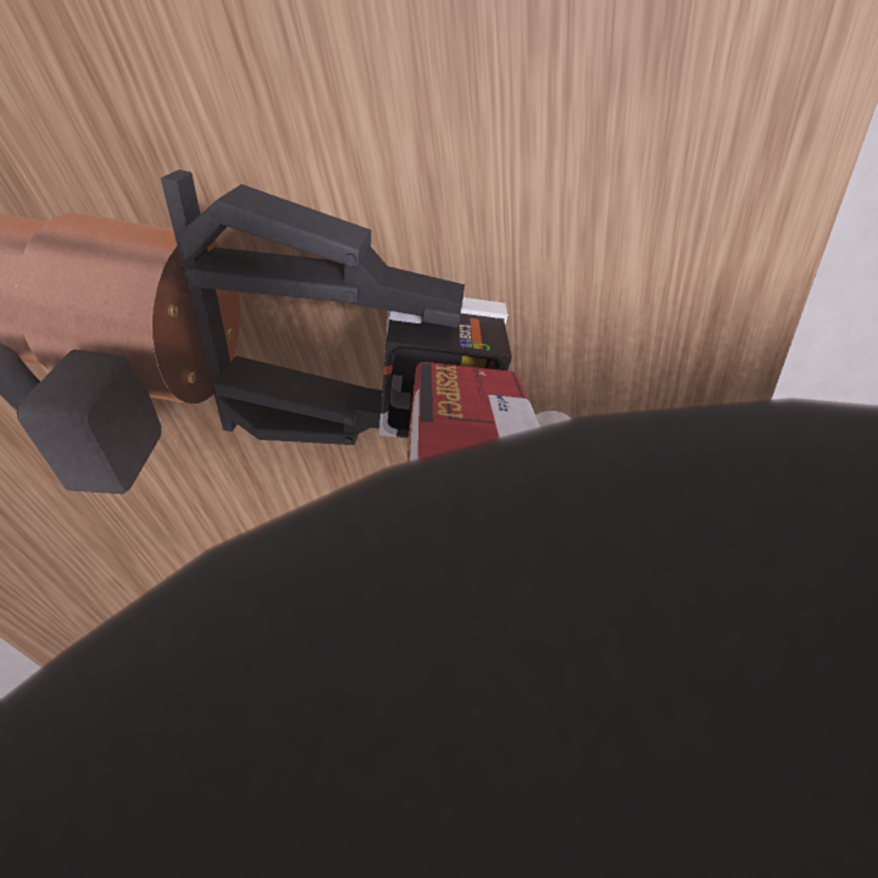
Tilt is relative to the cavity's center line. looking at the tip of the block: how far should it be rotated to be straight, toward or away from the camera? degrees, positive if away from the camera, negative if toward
-11°
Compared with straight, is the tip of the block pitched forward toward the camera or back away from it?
The tip is pitched back away from the camera.
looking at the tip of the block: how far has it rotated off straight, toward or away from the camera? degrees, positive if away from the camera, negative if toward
+11°
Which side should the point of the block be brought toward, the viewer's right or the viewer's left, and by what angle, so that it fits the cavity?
The viewer's right, 2°
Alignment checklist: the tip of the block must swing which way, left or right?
right
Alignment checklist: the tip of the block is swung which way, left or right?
left
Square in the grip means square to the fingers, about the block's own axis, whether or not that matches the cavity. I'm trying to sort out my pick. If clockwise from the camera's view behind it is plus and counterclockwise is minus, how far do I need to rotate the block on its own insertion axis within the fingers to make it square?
-7°
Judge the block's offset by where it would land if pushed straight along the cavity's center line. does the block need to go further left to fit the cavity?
yes
